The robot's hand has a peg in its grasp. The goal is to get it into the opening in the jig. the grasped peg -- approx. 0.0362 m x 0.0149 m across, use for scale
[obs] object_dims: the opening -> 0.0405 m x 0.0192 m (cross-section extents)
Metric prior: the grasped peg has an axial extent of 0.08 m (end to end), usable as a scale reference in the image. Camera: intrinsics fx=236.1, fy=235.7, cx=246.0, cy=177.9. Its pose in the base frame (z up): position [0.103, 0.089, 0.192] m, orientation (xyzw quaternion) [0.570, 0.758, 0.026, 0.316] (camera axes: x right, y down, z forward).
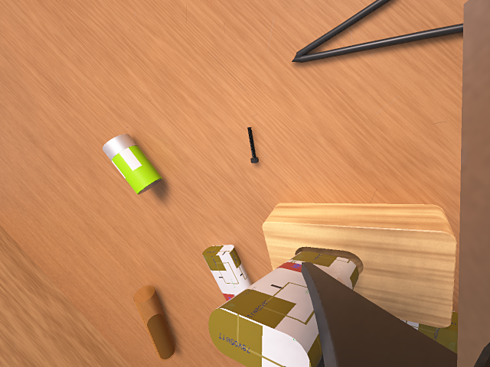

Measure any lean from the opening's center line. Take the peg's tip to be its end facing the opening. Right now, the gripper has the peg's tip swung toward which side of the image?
Right
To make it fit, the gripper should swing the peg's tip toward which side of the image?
Left
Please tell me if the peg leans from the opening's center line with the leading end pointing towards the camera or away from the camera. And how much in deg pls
Away, 23°
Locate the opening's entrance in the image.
(326, 261)
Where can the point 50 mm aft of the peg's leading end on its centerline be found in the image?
(291, 303)
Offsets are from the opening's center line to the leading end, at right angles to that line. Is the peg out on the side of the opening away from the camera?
No
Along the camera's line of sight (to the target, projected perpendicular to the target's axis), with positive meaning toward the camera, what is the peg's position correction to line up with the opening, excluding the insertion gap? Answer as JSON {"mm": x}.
{"mm": -2.5}
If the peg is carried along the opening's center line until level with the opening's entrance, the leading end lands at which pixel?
(327, 258)
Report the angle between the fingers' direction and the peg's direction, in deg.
32°
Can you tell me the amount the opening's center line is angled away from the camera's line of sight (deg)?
43°
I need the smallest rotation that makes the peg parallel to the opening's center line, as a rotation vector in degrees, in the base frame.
[-13, 21, 0]
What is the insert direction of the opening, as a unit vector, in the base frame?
[0.00, 0.00, -1.00]
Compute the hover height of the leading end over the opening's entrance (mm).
7.8 mm
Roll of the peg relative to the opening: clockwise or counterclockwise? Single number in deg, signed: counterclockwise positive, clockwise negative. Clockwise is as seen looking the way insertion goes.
-3
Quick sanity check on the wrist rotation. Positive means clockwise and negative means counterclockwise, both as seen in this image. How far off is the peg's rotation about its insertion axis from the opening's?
3°
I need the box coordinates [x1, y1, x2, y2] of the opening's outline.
[294, 246, 363, 276]
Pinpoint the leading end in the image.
(325, 267)
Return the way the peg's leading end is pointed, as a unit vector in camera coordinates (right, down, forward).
[0.55, 0.02, 0.83]
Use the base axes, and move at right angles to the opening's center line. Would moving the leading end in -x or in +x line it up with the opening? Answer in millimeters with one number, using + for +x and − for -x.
2.4
